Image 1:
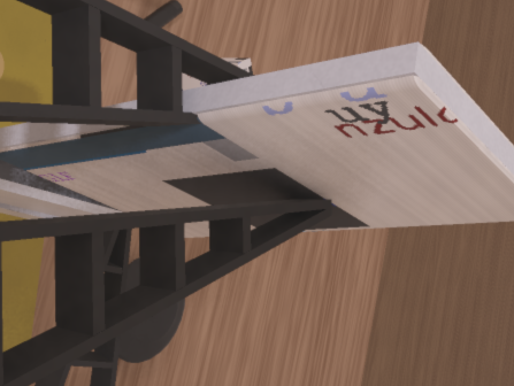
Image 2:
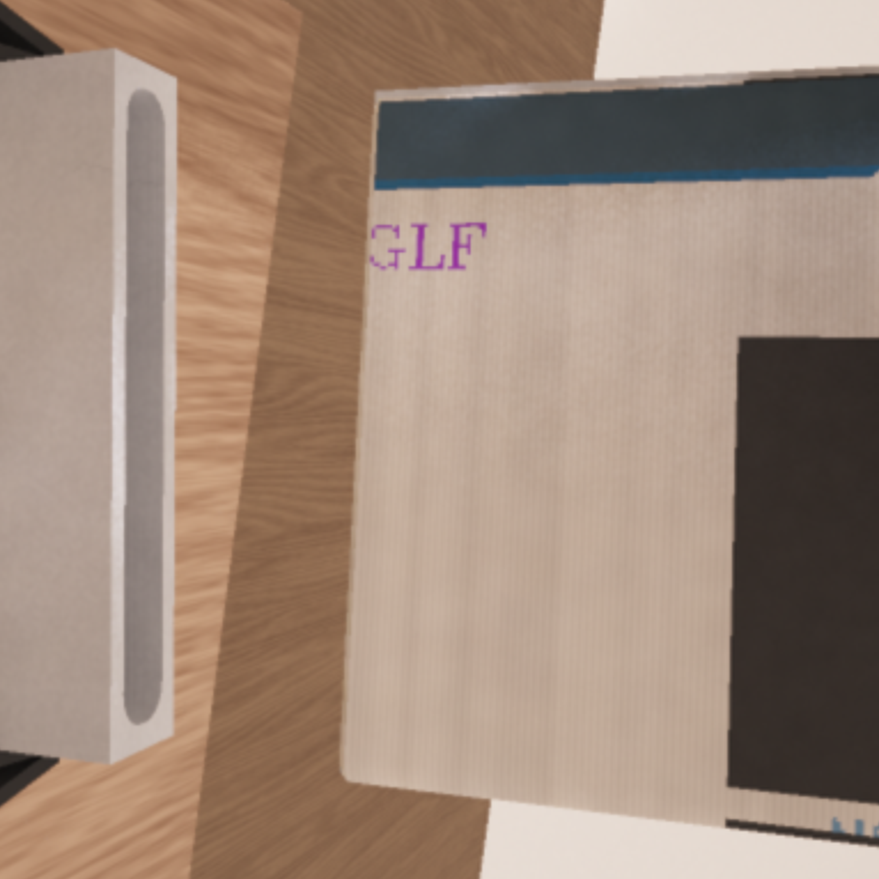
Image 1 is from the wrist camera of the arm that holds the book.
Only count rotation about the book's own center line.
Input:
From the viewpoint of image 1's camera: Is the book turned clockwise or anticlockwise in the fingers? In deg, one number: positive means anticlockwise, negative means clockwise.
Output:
-23
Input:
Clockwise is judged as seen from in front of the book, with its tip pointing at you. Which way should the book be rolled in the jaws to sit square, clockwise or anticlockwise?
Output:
Clockwise
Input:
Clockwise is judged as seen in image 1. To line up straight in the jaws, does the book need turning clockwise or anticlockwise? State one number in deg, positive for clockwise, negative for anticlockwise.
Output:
-23
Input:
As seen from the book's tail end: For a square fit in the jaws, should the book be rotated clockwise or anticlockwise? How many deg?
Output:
Anticlockwise, 23 degrees
